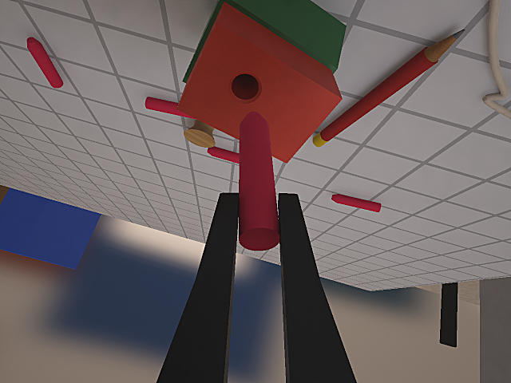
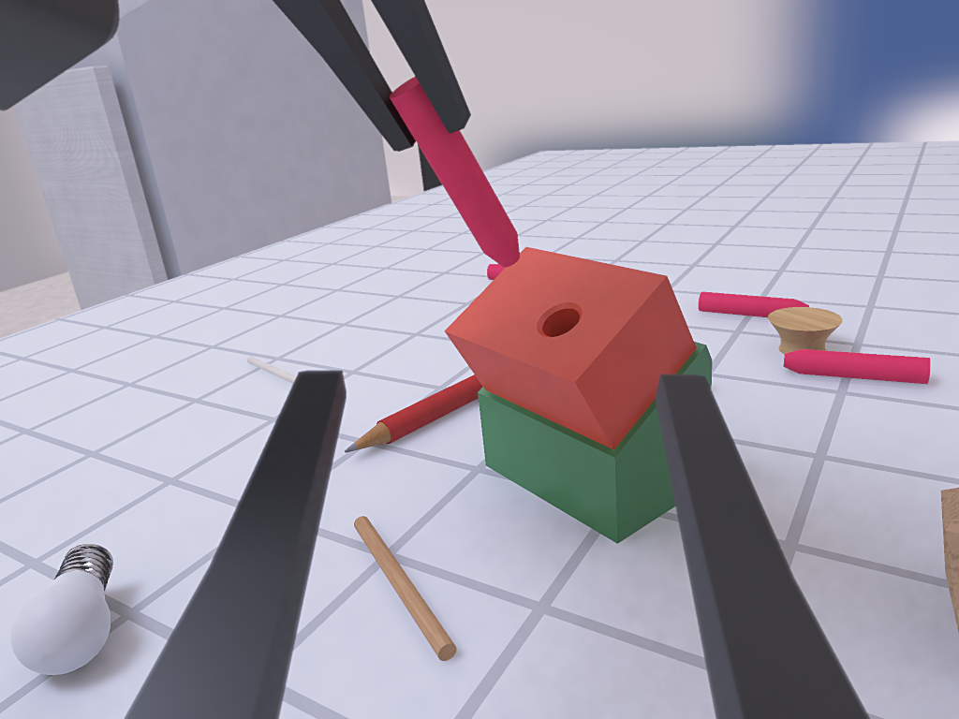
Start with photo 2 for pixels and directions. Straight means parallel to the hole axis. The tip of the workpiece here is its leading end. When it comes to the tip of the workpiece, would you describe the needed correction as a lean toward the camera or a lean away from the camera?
Away
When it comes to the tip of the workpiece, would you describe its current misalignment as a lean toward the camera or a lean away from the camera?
Toward
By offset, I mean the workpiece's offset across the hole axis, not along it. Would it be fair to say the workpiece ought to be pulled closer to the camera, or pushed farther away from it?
pulled
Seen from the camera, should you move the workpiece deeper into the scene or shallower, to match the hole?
Shallower
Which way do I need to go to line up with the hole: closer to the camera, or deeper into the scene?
Closer to the camera.
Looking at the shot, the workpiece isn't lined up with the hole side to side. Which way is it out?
Left
